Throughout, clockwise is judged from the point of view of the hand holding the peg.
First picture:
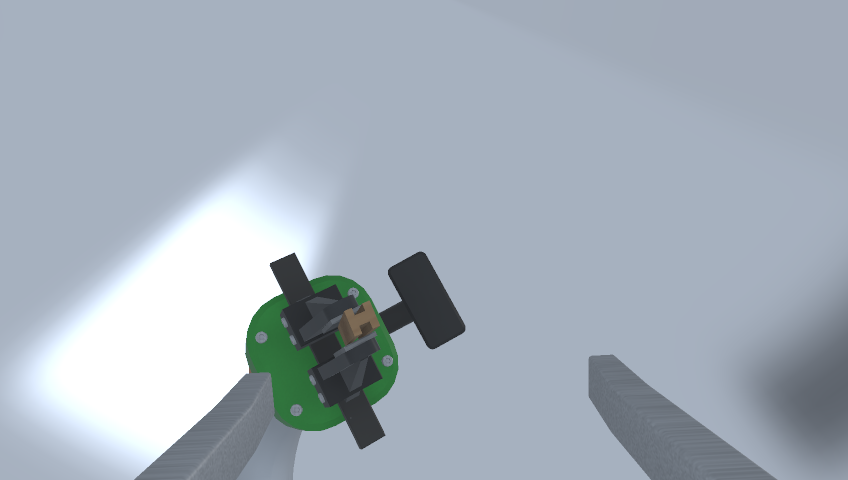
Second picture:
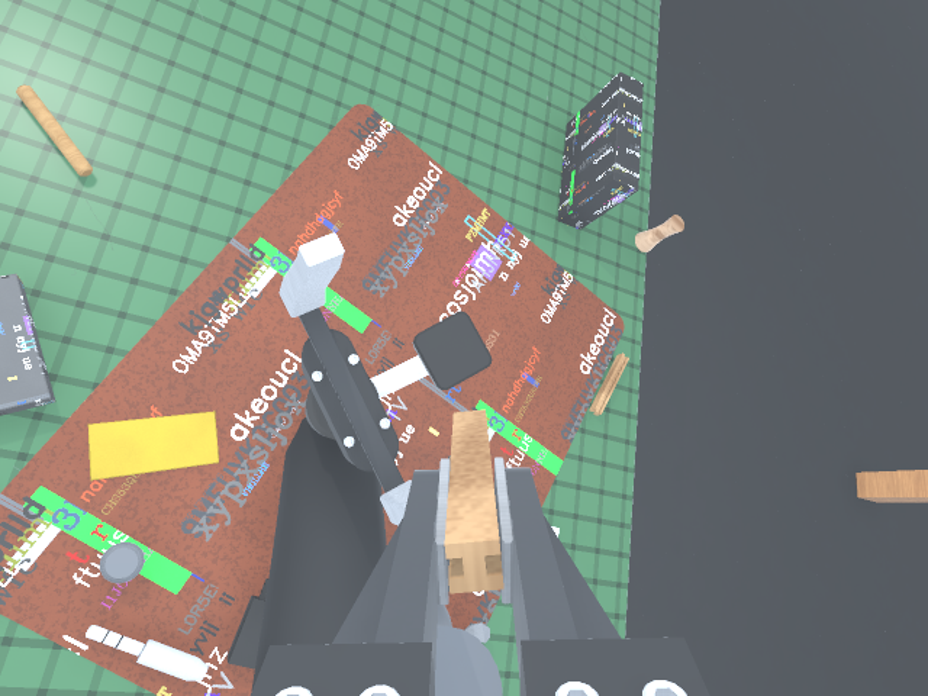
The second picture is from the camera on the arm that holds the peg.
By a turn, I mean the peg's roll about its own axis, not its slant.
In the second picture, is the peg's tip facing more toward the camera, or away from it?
Away

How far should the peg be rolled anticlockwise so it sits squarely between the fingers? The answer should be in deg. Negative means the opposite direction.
-4.0
